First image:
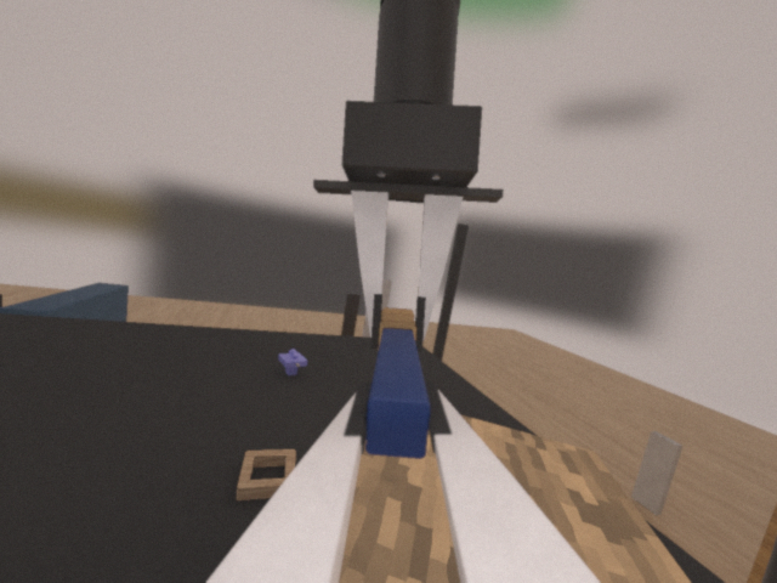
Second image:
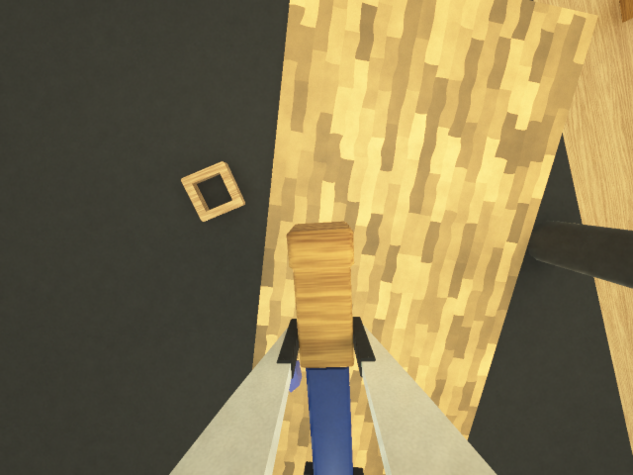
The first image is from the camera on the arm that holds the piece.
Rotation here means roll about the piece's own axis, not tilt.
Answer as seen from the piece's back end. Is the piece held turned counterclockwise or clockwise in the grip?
Clockwise
